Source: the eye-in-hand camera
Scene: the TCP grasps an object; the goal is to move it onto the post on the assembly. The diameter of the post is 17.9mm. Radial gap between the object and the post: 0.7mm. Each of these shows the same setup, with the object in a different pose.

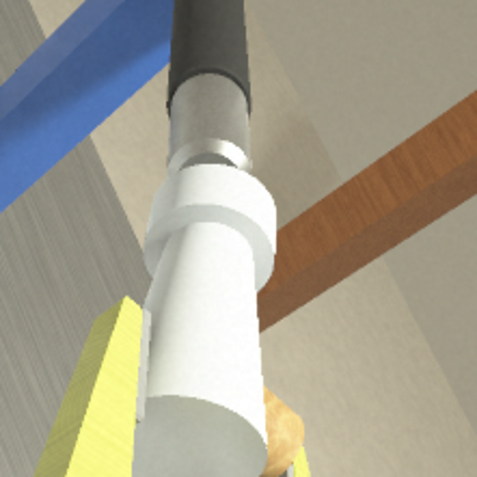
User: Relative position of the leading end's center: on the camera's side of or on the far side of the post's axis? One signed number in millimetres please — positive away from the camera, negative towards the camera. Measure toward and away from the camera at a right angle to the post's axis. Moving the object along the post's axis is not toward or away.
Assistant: -2

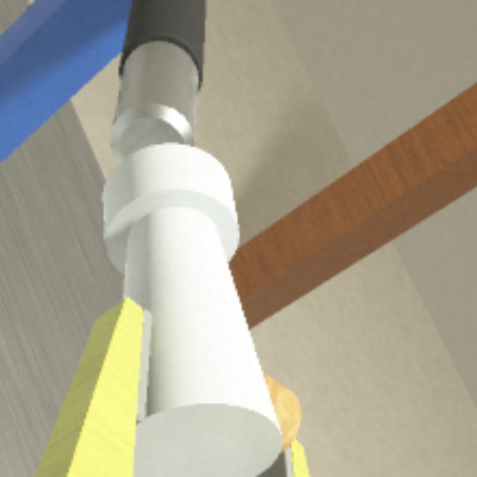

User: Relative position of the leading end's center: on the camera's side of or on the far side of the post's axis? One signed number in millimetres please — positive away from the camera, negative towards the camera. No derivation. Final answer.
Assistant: -5

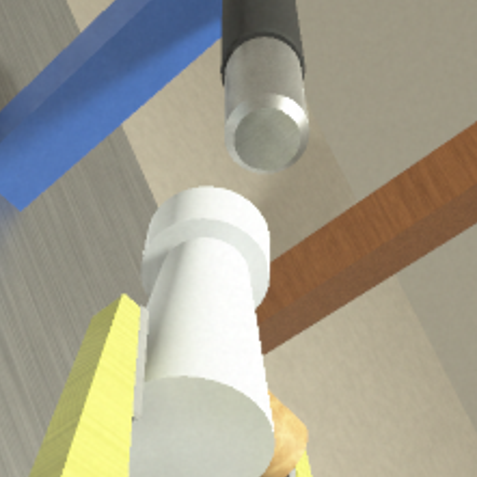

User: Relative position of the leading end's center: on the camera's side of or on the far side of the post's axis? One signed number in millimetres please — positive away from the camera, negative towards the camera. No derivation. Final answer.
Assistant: 9

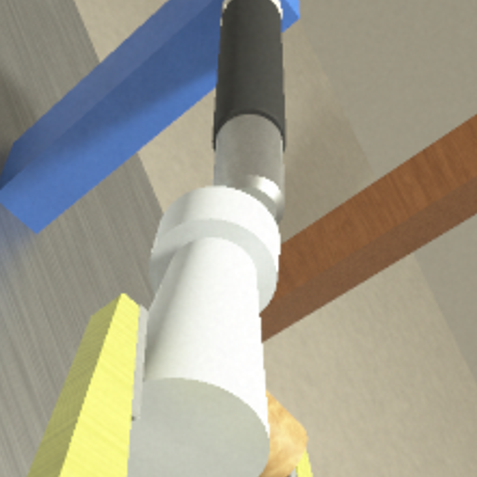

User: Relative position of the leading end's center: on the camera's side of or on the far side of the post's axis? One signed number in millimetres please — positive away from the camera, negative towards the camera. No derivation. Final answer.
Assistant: -18

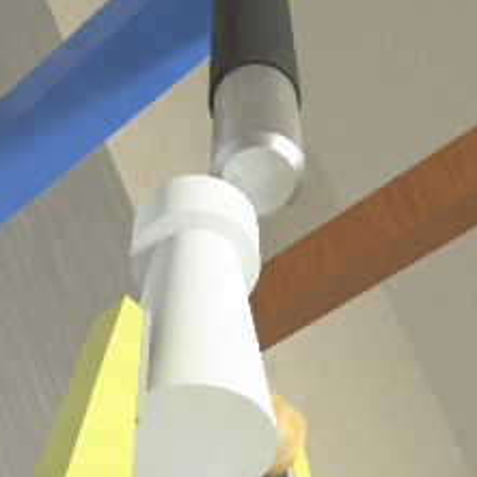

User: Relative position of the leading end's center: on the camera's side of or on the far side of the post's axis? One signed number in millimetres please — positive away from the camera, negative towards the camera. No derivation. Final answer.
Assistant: 10

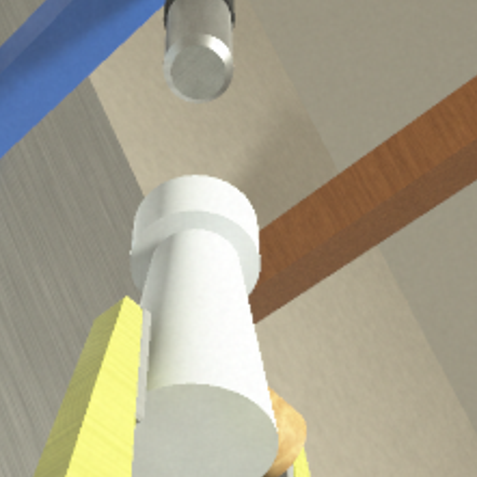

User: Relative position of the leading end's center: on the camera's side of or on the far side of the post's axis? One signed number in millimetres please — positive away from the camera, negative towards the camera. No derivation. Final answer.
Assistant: 0

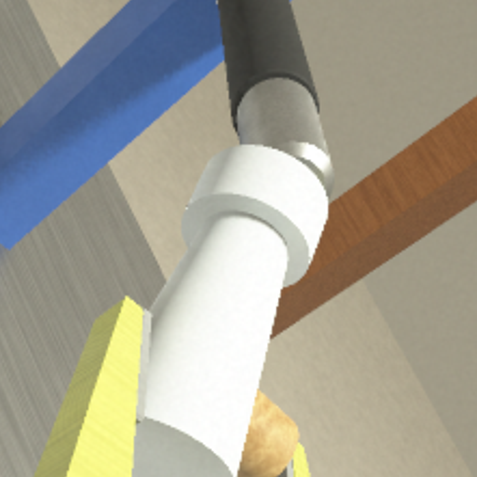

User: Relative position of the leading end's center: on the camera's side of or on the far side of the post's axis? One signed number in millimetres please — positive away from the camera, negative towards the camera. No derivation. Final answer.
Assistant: -7

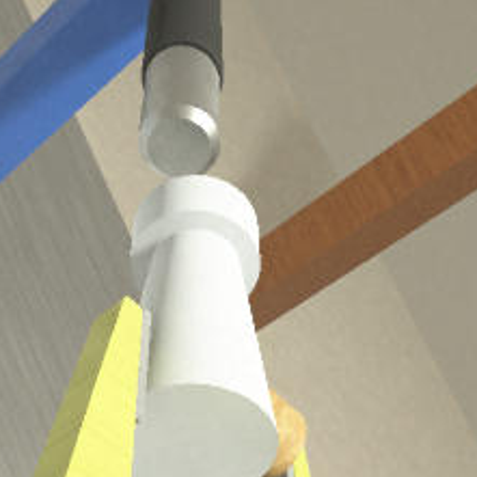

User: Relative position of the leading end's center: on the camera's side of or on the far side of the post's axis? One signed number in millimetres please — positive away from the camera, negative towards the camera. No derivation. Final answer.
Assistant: 2
